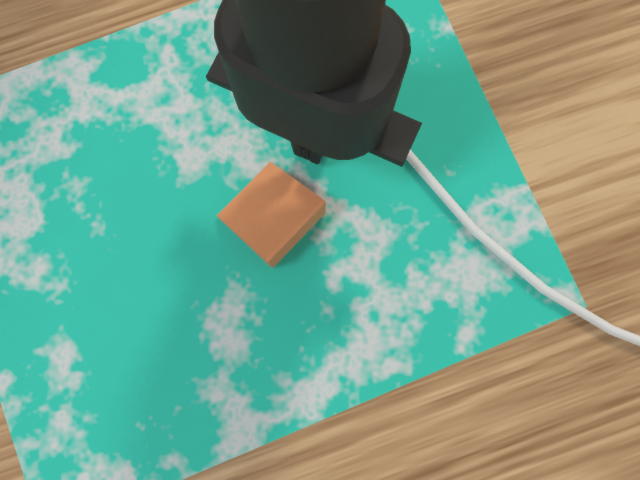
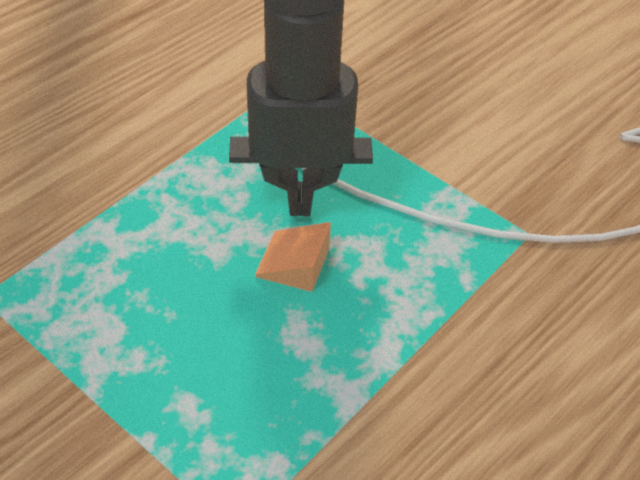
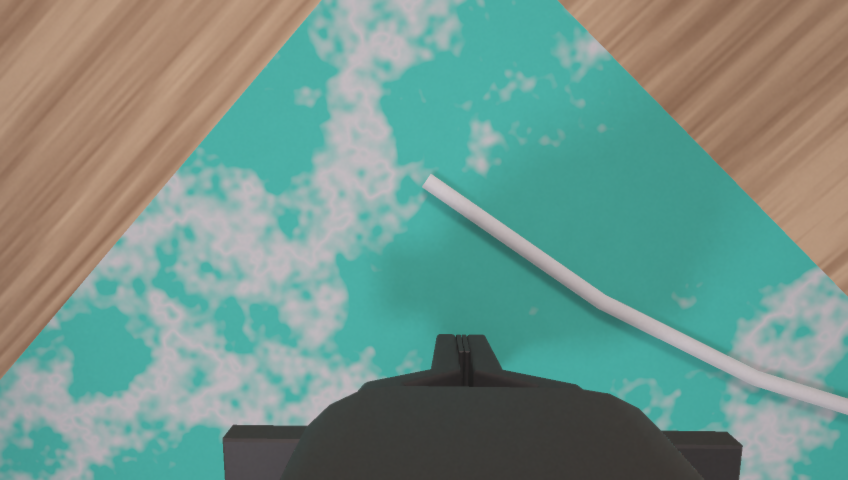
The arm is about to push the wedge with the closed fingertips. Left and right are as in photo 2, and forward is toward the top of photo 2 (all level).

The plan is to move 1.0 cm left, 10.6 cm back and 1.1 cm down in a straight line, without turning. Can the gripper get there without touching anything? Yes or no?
No
